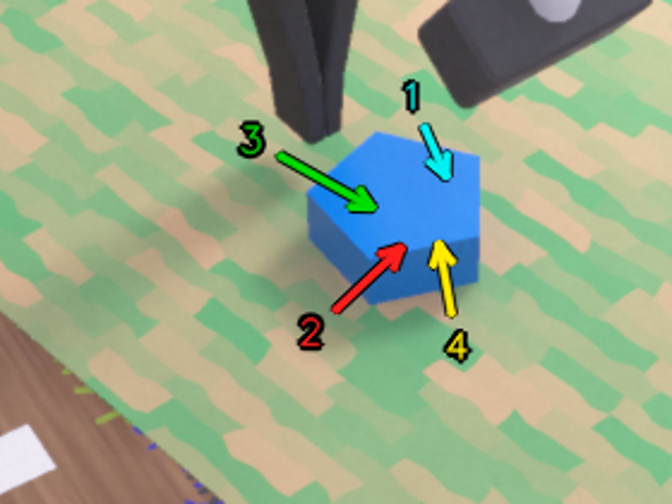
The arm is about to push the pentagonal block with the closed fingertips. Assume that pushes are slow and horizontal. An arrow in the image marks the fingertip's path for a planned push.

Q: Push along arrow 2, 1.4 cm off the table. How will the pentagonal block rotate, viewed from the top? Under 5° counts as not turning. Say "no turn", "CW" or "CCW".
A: CCW
